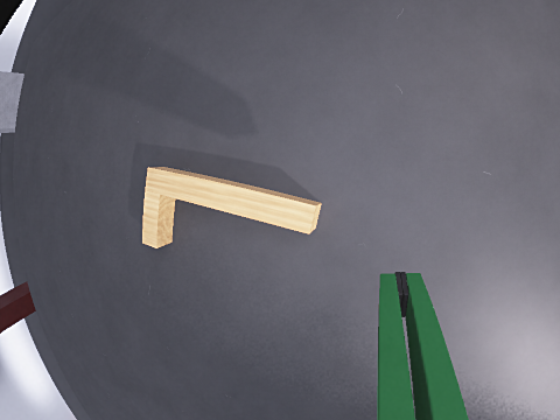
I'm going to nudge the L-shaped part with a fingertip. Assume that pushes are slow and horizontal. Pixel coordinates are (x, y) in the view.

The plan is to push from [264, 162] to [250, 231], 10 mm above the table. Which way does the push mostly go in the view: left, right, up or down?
down

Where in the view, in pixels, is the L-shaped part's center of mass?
[205, 200]

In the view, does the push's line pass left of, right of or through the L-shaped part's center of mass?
Right of it

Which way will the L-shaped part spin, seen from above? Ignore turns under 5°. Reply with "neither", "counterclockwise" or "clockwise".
clockwise
